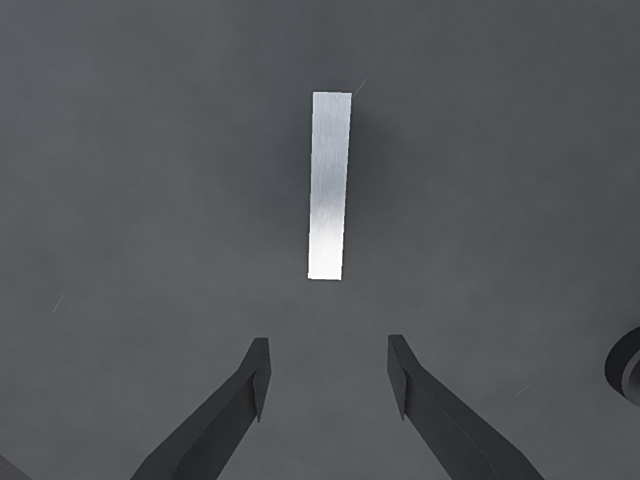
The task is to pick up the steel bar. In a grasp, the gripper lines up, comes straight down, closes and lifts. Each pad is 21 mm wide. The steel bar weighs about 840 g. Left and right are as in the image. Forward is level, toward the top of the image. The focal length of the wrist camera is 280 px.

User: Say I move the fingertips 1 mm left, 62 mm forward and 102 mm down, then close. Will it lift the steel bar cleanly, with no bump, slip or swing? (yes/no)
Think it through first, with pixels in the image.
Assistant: Open fingertips: (288, 205) and (363, 202)
Their height above the table: 16 mm
Way in: clear.
The fingers overlap it by 15 mm from their tips.
Width at the pads: 26 mm
Once gripped, the pads press on it head-on.
Weight: about 840 g
Center of mass: (327, 191), 10 mm horizontally from the middle of where it's gripped
The pads can hold that.
Answer: yes

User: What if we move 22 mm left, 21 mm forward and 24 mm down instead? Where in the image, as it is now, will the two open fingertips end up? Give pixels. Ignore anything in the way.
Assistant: (238, 296) and (342, 293)

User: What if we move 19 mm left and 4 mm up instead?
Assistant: (230, 360) and (350, 357)
